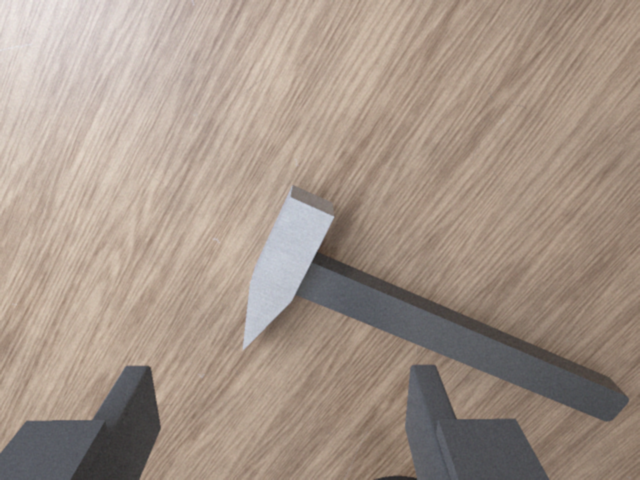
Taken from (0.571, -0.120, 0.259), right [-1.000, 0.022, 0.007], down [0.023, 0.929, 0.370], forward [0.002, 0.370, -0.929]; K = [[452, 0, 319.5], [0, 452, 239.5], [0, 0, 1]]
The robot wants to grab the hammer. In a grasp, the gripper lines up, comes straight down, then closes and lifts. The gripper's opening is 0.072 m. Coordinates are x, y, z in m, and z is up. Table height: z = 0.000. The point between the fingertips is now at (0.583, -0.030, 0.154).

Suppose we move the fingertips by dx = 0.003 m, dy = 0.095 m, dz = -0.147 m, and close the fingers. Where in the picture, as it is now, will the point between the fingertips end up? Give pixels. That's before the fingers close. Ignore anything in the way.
(300, 358)

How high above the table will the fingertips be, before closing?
0.007 m

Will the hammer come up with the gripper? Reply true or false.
false

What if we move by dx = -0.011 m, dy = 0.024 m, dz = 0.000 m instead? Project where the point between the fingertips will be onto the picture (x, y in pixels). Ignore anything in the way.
(323, 457)

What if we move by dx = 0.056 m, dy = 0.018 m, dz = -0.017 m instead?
(122, 408)

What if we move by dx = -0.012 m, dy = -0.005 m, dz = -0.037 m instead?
(323, 313)

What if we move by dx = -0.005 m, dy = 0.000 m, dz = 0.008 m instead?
(299, 415)

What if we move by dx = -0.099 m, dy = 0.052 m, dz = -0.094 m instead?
(489, 347)

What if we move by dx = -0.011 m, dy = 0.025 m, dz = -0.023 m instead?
(322, 408)

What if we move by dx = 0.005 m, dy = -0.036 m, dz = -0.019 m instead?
(264, 255)
